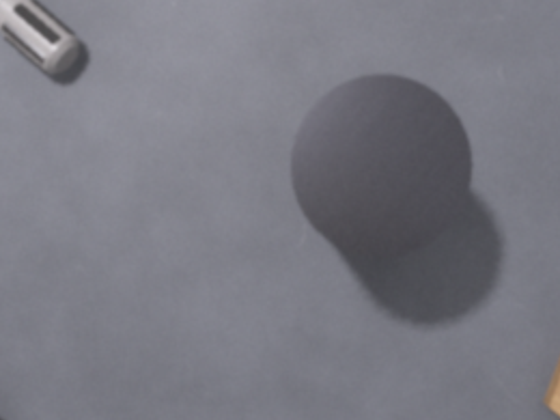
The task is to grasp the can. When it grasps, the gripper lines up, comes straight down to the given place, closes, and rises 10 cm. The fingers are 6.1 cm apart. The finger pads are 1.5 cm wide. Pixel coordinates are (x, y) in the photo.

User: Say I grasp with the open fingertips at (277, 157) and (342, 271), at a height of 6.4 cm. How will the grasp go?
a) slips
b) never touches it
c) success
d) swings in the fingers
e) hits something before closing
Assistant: a
